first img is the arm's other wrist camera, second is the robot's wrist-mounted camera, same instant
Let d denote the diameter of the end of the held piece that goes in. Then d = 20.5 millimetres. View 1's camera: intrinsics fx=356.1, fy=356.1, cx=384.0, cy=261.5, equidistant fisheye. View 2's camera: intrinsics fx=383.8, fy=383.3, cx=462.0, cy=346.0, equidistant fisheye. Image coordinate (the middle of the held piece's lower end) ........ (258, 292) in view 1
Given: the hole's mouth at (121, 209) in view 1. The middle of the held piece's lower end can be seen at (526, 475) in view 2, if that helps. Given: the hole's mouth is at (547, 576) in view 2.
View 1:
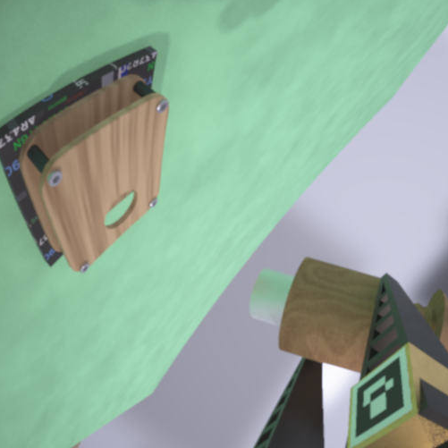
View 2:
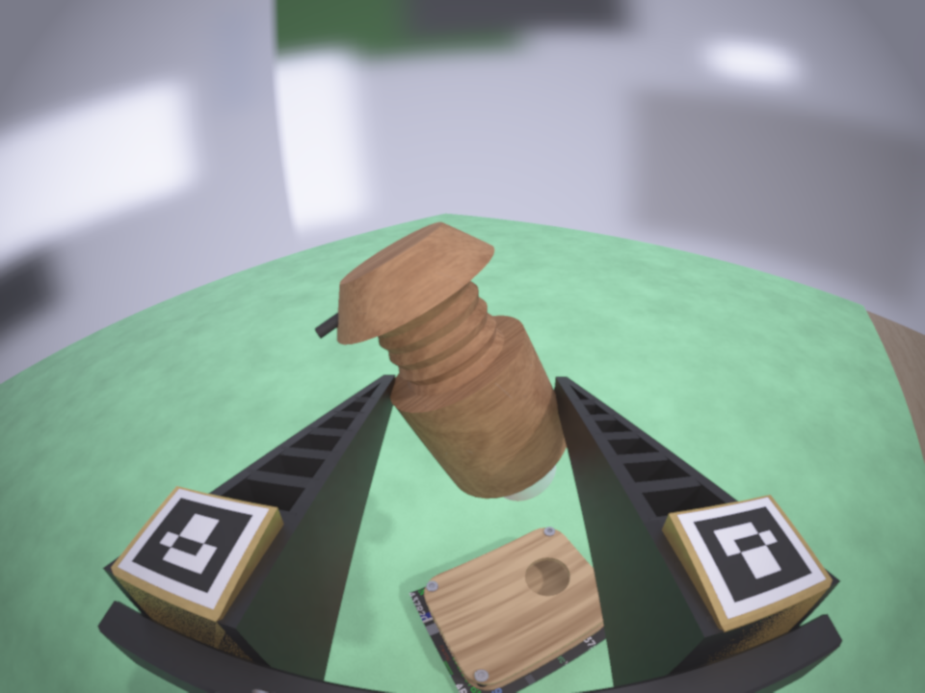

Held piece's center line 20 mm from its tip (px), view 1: (306, 307)
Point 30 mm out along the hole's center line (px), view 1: (167, 251)
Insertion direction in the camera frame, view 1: [-0.77, -0.61, -0.20]
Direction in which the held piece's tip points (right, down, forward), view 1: [-0.96, -0.27, -0.05]
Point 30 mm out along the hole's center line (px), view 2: (555, 543)
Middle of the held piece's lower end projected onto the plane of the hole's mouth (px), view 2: (517, 577)
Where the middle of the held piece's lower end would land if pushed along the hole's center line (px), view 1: (131, 184)
